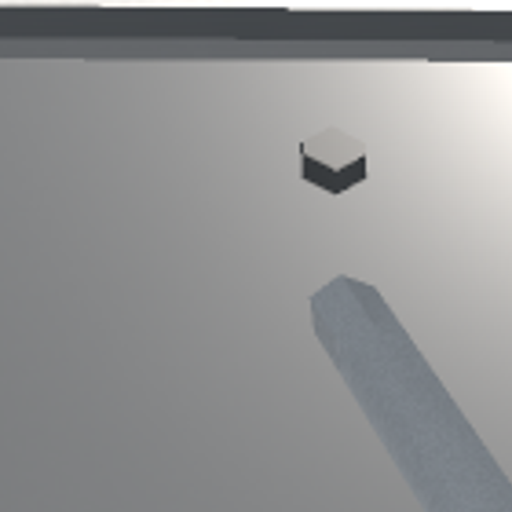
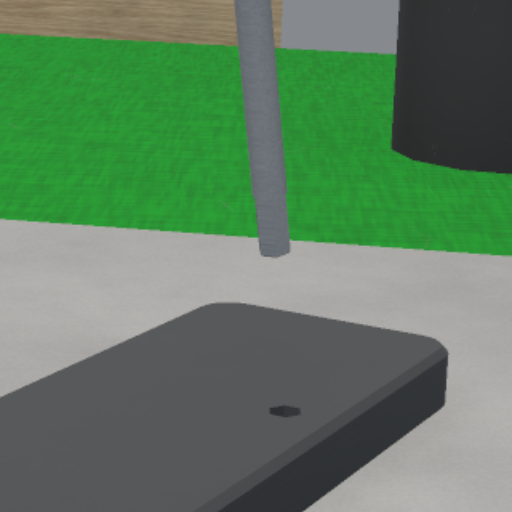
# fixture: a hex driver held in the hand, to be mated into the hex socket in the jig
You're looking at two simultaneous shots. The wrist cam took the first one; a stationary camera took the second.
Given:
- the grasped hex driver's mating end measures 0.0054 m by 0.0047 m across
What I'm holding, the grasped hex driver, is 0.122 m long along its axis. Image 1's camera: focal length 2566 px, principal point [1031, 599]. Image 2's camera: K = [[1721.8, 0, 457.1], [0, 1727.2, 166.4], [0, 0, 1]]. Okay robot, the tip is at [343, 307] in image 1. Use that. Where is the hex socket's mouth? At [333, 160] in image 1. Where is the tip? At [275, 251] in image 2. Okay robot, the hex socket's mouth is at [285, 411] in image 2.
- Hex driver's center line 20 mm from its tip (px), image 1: [415, 417]
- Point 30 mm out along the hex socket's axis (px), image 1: [328, 292]
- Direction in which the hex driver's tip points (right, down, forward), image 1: [-0.44, -0.45, 0.78]
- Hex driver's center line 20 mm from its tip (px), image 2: [264, 132]
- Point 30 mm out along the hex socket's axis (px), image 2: [294, 227]
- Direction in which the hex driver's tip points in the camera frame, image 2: [0.04, 0.92, 0.39]
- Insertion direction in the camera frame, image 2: [-0.06, 0.98, 0.19]
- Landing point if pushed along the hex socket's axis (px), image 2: [267, 409]
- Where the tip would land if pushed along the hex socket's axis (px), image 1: [346, 192]

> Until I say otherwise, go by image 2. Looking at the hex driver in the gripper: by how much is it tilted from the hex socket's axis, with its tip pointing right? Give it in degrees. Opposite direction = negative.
7

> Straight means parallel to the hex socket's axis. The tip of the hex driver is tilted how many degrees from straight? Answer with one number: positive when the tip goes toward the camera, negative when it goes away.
-12°

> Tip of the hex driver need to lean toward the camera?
Yes

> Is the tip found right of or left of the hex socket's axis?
Left

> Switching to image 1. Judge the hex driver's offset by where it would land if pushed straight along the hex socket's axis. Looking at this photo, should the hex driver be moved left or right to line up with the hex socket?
It should be moved left.

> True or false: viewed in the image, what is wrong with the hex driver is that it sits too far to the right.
True
